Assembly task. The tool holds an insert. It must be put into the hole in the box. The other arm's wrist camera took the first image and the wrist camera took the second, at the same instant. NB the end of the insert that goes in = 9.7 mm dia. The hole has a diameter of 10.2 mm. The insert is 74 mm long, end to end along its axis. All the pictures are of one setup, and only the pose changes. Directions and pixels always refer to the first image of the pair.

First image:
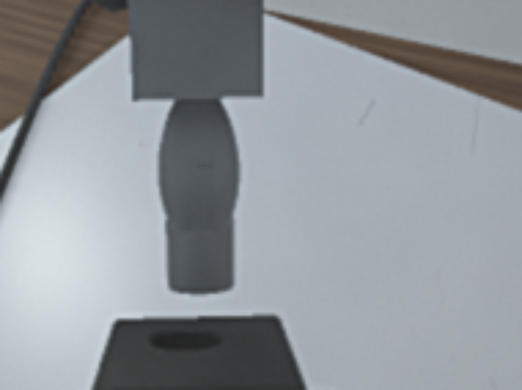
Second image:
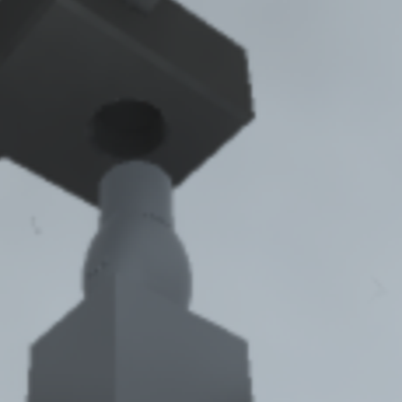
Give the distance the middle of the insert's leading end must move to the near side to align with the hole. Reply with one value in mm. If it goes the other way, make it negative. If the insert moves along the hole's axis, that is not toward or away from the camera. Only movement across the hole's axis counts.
3
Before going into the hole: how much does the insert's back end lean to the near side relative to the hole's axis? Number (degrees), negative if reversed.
0
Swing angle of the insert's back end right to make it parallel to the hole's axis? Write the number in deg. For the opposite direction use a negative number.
0

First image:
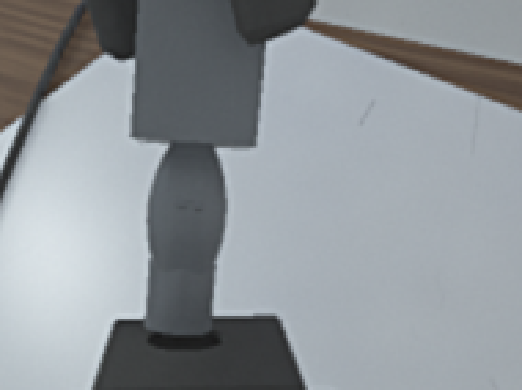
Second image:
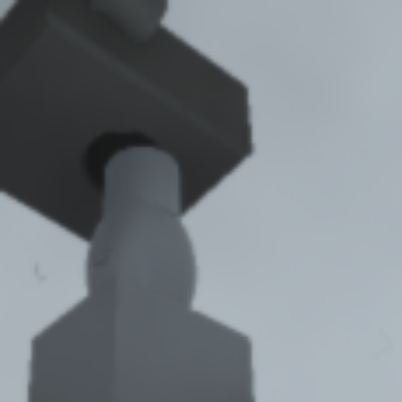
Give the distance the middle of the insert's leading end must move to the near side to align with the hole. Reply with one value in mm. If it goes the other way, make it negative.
2
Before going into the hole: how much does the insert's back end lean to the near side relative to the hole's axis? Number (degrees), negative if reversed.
-6
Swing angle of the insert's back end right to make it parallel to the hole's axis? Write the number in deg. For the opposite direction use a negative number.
-6

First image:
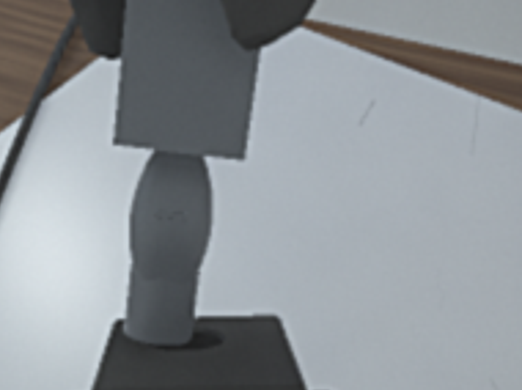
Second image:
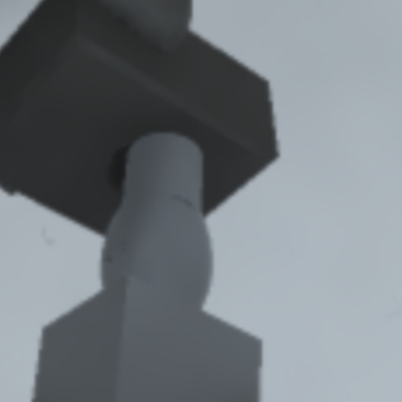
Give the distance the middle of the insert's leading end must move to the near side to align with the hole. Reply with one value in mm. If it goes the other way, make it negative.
-1
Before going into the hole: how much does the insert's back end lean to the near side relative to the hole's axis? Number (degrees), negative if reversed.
0
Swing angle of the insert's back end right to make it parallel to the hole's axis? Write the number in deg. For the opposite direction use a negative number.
-9

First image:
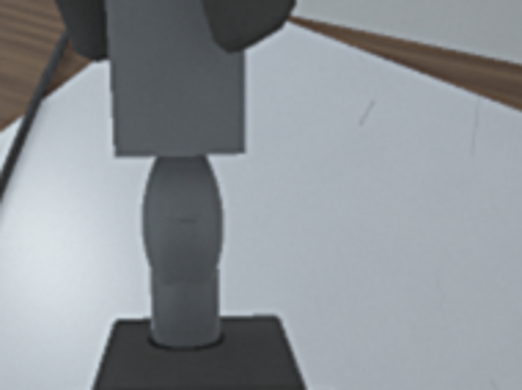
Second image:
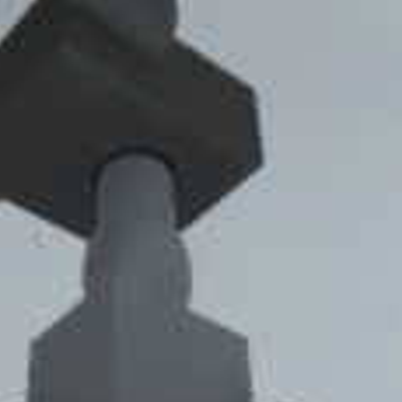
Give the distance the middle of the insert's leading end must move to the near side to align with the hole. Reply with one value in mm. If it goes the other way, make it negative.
0
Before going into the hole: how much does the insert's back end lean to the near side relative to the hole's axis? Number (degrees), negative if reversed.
0
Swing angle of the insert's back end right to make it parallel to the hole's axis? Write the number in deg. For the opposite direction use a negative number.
0

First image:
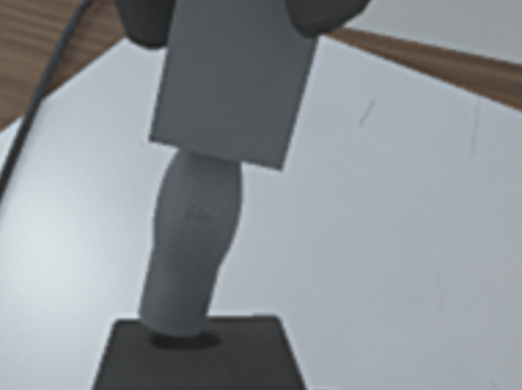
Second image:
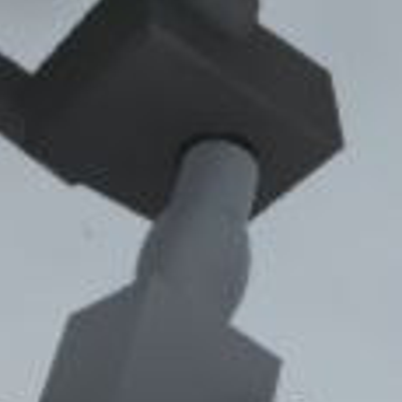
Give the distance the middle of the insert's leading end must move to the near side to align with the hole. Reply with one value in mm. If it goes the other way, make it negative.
-1
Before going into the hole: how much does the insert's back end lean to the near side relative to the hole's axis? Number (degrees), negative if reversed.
9
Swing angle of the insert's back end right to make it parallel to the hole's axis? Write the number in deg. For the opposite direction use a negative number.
-14
